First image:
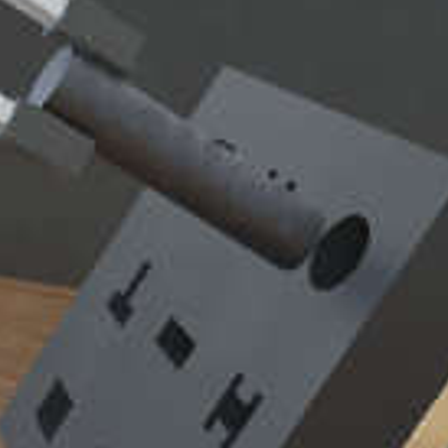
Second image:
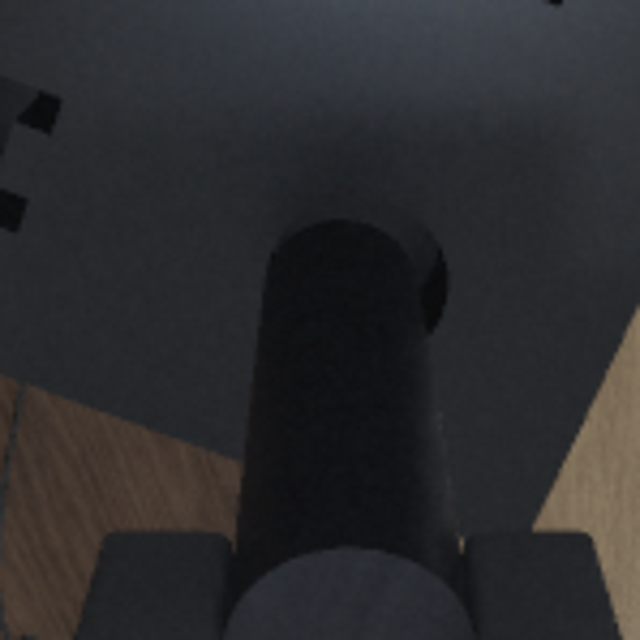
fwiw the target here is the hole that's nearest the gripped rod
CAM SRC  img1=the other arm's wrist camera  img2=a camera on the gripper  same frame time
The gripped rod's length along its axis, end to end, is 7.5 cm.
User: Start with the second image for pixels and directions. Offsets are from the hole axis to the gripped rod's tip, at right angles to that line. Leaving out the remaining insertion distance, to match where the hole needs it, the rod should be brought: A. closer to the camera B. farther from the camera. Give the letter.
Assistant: B
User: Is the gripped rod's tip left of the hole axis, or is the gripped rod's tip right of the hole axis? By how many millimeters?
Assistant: 1.8 mm left
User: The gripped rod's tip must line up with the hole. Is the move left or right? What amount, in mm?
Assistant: 1.8 mm right
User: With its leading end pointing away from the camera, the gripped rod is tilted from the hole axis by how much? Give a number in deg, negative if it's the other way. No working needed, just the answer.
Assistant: 0
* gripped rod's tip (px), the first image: (300, 240)
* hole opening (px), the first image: (338, 252)
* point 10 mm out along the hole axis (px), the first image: (308, 233)
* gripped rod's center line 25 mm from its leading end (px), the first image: (221, 190)
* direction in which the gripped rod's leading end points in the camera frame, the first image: [0.79, 0.48, 0.39]
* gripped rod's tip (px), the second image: (341, 294)
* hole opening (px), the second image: (357, 285)
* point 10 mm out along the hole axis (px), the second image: (357, 313)
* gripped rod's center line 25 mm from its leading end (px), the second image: (342, 380)
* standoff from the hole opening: 10.0 mm
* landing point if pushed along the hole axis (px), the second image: (341, 266)
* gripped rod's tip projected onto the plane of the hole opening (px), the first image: (330, 259)
